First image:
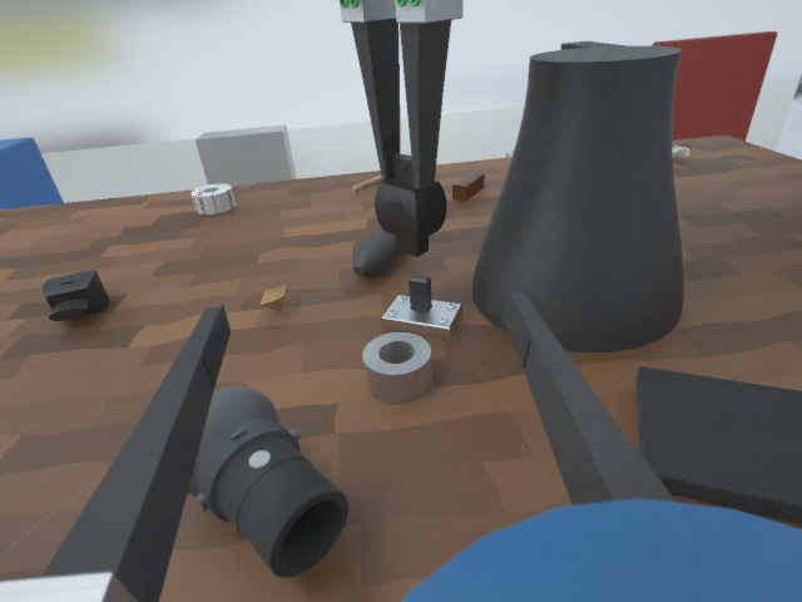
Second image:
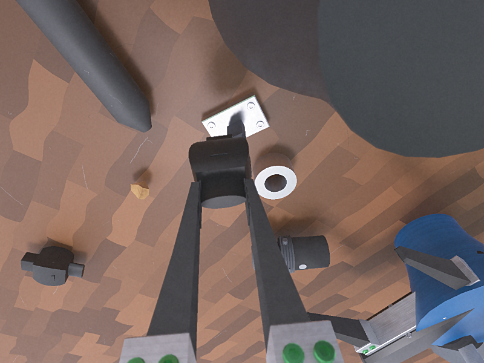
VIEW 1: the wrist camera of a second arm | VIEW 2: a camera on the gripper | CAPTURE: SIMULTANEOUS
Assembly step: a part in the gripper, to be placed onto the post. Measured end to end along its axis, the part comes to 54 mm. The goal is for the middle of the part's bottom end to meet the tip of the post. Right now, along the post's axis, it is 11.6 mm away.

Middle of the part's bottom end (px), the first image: [412, 250]
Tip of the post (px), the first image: [419, 276]
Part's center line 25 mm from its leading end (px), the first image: [410, 210]
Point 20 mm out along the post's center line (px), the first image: [417, 245]
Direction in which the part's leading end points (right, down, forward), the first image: [0.06, 0.83, 0.56]
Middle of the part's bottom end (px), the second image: [220, 142]
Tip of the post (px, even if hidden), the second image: [236, 141]
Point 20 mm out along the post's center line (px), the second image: [237, 157]
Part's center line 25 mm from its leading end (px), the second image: [221, 166]
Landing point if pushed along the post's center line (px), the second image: [220, 134]
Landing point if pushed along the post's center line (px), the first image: [414, 267]
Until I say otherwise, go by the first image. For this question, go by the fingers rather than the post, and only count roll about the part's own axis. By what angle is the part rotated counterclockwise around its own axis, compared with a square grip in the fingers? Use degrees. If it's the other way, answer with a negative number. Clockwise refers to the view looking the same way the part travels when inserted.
+5
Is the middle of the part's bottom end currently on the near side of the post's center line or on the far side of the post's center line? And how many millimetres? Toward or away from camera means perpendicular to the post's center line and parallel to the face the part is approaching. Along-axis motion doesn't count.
11 mm to the far side
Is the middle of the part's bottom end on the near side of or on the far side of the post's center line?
Far side
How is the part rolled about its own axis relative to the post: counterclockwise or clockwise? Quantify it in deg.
21° clockwise
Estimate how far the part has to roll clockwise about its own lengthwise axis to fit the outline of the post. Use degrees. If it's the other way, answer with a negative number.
-21
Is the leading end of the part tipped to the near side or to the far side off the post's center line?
Far side
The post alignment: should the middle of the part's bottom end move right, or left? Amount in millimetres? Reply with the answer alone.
3 mm right
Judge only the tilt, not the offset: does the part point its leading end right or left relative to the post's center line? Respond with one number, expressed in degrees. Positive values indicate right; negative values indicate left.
-1
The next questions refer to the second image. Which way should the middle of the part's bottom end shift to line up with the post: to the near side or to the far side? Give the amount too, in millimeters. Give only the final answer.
5 mm to the far side
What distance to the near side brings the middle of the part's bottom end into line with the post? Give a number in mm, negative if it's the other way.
-5
